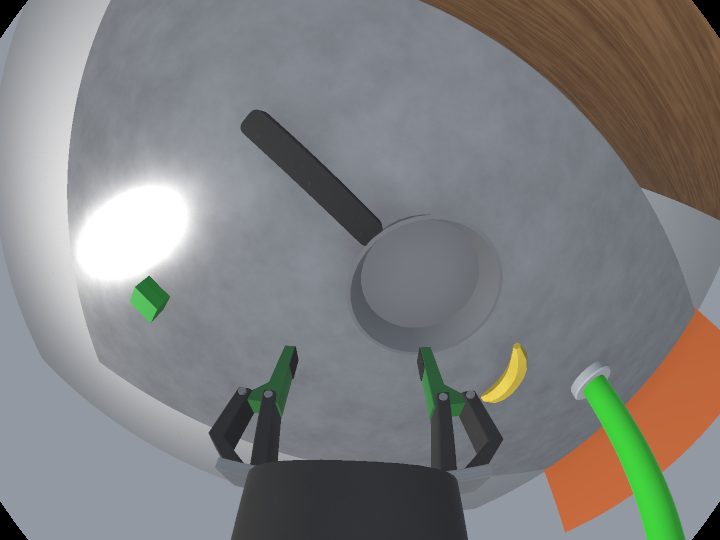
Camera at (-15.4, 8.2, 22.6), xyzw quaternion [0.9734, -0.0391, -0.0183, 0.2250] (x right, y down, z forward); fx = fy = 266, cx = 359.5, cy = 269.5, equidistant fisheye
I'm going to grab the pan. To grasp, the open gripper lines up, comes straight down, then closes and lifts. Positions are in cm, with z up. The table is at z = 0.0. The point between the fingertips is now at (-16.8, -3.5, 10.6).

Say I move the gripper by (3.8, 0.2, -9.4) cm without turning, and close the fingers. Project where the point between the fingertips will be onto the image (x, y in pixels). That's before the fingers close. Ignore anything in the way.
(401, 277)

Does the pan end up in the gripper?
No.
